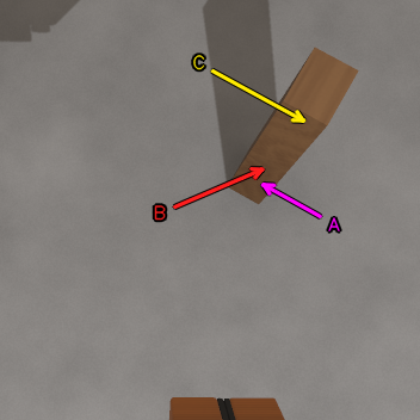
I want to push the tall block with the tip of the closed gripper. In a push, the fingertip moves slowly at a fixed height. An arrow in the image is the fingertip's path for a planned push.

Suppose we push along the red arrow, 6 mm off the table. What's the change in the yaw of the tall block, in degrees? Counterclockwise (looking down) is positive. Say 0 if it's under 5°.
0
